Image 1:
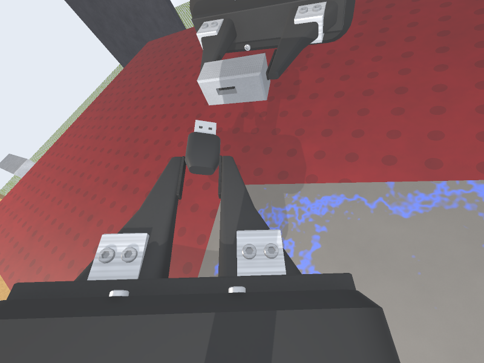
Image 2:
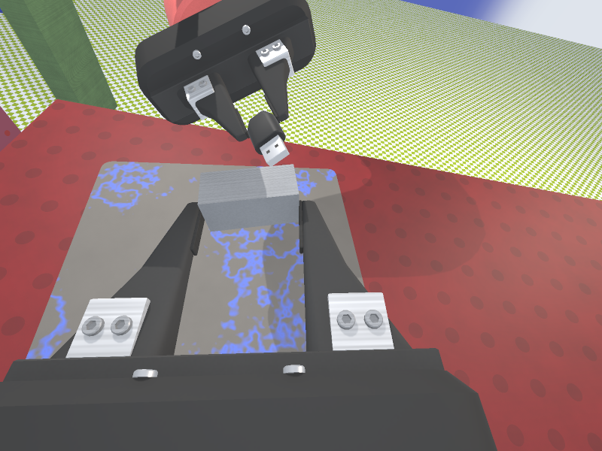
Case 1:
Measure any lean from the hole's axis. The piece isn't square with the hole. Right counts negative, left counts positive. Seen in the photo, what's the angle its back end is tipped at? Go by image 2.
13°

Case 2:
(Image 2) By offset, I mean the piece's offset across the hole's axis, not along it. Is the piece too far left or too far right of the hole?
right

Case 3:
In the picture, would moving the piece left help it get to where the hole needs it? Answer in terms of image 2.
Yes

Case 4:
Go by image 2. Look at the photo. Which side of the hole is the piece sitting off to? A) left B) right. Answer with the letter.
B

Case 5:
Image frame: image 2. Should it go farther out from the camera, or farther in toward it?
Farther in toward the camera, 6.0 mm.

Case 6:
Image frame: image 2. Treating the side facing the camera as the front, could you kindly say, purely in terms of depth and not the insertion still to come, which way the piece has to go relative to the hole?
Toward the front
